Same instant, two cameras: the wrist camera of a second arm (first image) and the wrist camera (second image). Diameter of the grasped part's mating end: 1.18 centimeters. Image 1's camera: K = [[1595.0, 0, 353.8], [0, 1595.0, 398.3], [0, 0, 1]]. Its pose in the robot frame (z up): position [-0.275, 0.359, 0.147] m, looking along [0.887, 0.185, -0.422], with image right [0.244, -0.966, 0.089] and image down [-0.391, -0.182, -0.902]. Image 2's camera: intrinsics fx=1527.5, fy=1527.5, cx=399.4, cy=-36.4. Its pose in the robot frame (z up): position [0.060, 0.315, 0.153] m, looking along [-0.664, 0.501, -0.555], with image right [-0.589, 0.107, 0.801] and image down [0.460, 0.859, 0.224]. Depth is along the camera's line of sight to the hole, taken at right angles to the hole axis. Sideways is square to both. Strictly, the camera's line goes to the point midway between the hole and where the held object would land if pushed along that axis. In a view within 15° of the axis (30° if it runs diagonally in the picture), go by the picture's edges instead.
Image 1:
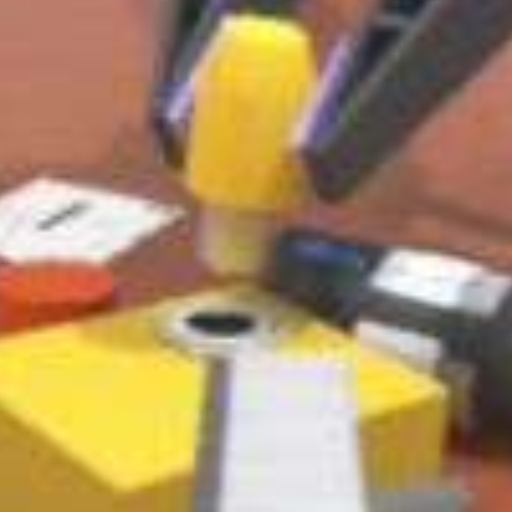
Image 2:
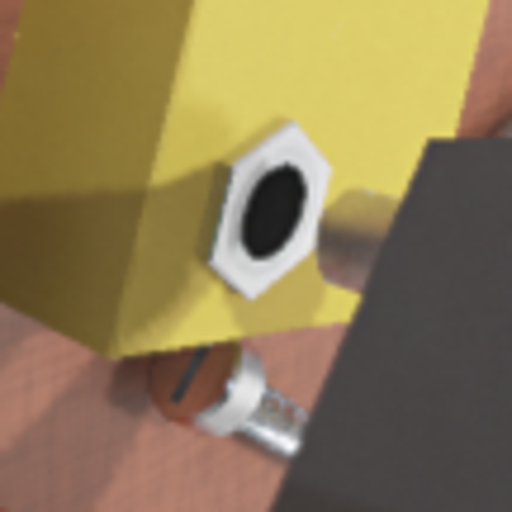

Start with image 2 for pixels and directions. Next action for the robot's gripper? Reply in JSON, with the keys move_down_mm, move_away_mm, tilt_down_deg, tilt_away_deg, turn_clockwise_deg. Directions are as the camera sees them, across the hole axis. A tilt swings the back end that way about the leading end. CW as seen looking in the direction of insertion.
{"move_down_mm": 0.4, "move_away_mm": 1.2, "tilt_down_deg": 5, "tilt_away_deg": 2, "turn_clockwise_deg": 0}
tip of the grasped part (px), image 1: [232, 266]
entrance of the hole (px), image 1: [220, 323]
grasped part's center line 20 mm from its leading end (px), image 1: [248, 151]
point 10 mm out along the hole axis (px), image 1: [224, 266]
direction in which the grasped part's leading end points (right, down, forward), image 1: [-0.16, 0.86, 0.48]
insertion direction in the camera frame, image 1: [-0.09, 0.90, 0.42]
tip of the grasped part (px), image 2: [335, 233]
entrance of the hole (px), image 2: [274, 211]
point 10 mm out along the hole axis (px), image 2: [338, 238]
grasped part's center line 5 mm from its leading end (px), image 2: [369, 243]
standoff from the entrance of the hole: 10 mm
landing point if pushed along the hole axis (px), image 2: [270, 206]
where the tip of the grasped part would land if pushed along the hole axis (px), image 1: [228, 323]

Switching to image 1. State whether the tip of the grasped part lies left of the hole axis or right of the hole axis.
right

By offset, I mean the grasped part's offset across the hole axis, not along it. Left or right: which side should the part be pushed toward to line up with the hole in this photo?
left
